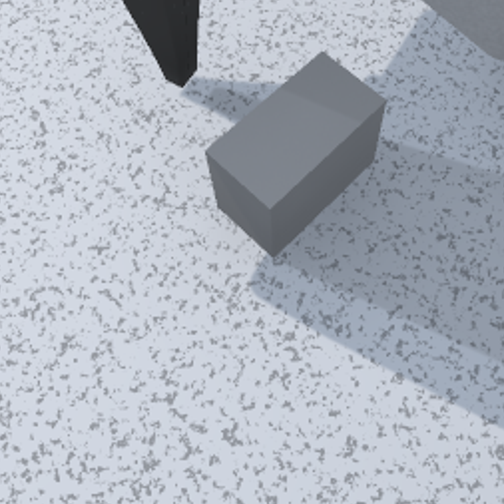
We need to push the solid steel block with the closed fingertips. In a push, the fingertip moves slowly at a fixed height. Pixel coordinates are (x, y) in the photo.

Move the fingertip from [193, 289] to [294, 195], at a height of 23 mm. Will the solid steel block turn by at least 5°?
Yes.
